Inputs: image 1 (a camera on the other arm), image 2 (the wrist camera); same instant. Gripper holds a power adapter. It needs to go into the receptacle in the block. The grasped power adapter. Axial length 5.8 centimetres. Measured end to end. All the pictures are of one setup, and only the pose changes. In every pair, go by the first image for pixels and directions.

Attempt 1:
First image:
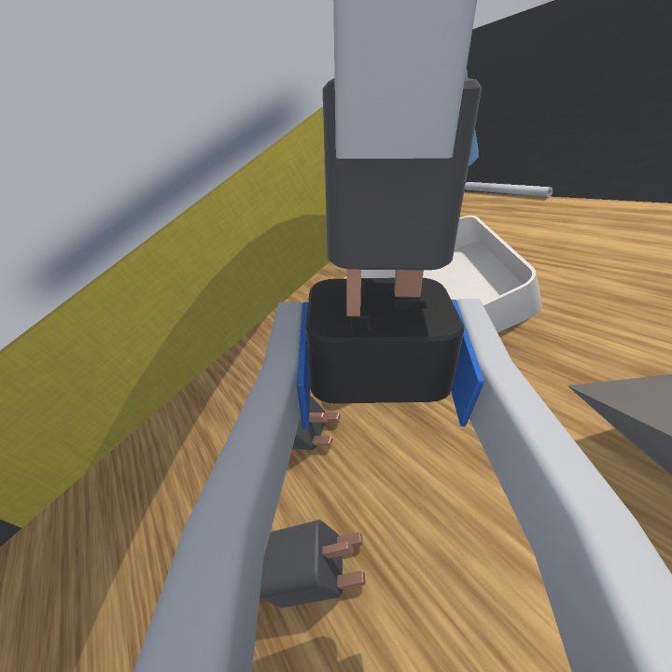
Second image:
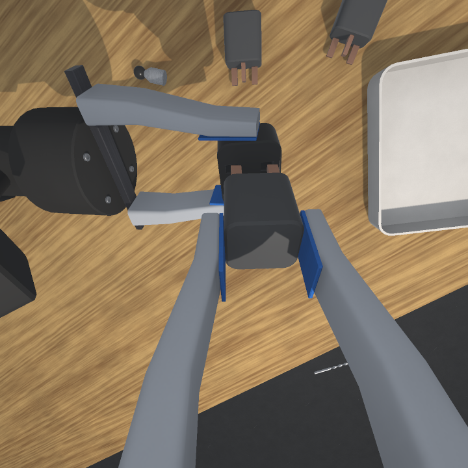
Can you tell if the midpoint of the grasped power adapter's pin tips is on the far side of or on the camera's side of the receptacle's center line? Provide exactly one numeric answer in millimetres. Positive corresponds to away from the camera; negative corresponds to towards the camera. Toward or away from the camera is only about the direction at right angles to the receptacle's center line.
2
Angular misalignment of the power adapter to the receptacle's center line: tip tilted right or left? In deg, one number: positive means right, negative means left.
0
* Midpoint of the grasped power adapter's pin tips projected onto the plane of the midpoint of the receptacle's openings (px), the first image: [383, 301]
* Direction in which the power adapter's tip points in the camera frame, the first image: [0.01, 0.82, 0.58]
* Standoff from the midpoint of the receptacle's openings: 2 mm

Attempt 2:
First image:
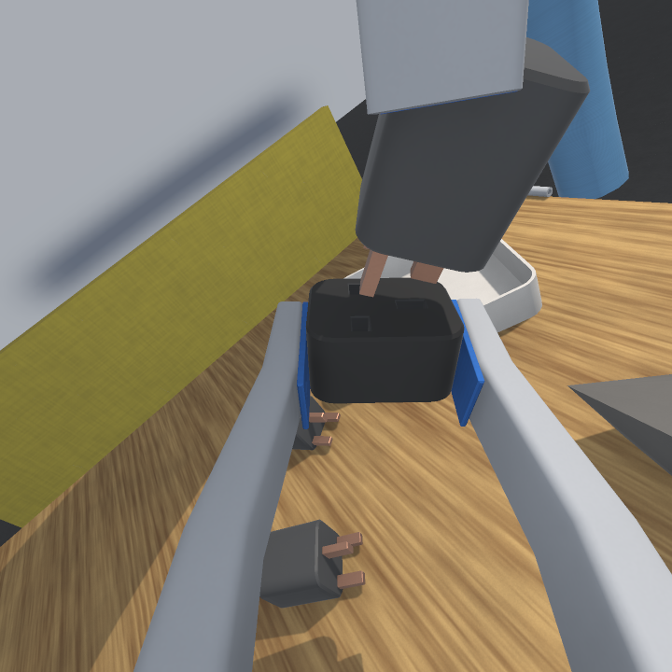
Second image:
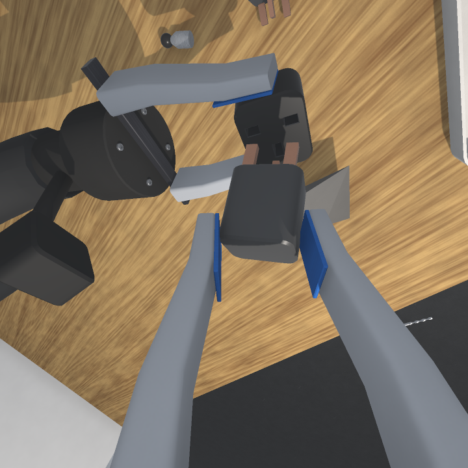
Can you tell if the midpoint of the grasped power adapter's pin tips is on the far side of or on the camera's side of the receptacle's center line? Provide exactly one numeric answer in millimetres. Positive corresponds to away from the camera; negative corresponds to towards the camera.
-1
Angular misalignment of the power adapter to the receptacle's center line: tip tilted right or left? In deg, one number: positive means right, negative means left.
-14
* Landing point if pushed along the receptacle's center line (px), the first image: [395, 305]
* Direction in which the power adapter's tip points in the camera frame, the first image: [-0.19, 0.65, 0.74]
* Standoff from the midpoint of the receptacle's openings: 12 mm

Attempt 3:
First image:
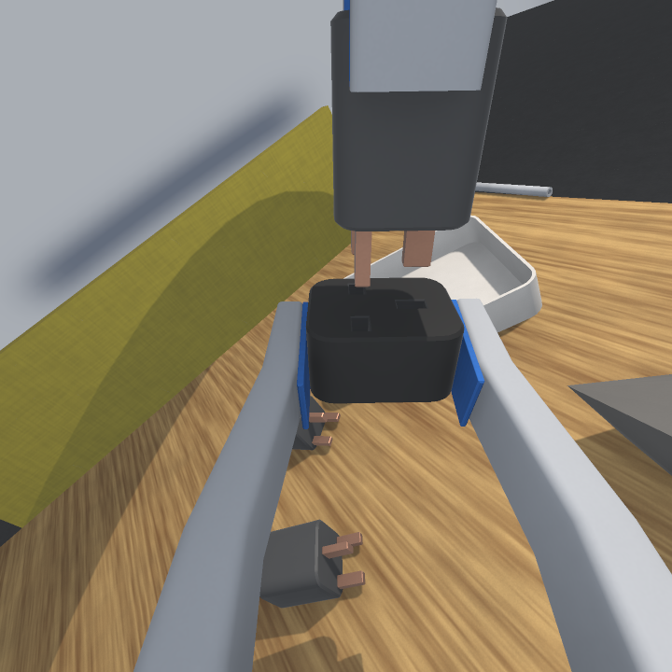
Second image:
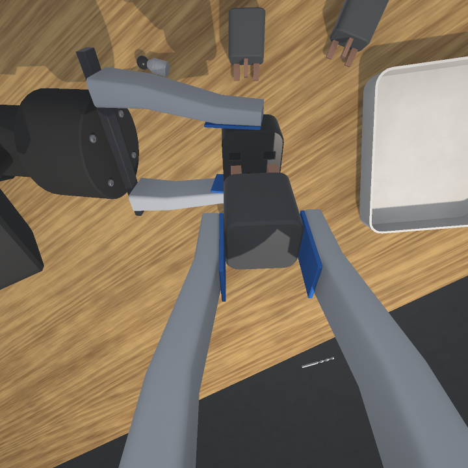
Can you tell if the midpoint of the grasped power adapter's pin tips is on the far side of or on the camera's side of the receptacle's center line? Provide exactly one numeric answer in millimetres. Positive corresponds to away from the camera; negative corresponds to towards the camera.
0
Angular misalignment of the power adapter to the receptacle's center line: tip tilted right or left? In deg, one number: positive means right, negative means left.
0
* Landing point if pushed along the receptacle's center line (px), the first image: [388, 304]
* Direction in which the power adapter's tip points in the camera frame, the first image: [0.01, 0.82, 0.58]
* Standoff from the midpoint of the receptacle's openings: 14 mm

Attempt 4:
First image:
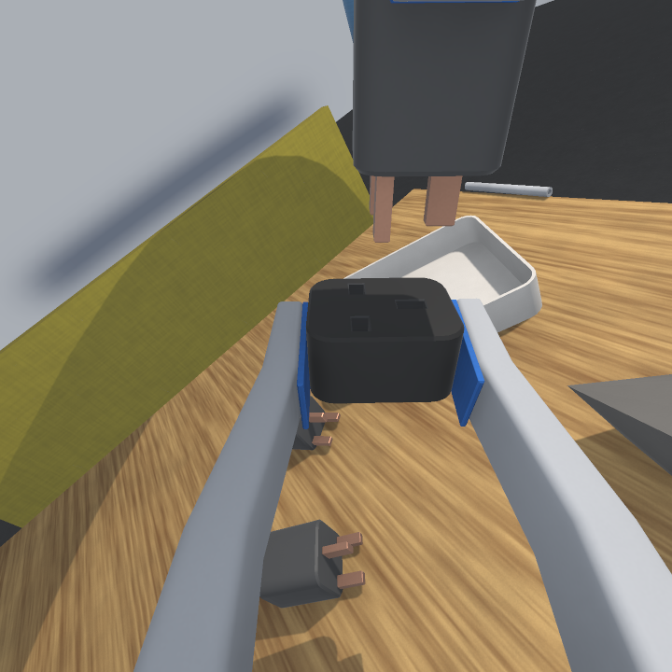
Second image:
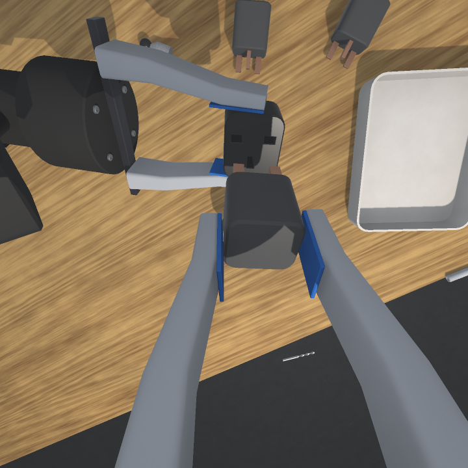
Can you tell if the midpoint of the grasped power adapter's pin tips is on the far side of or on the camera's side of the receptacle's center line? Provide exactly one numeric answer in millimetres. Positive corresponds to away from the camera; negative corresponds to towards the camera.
1
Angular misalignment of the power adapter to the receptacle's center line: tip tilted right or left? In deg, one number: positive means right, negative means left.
0
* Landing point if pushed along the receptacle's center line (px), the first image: [403, 303]
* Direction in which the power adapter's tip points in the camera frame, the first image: [0.01, 0.82, 0.58]
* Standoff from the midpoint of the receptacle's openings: 26 mm
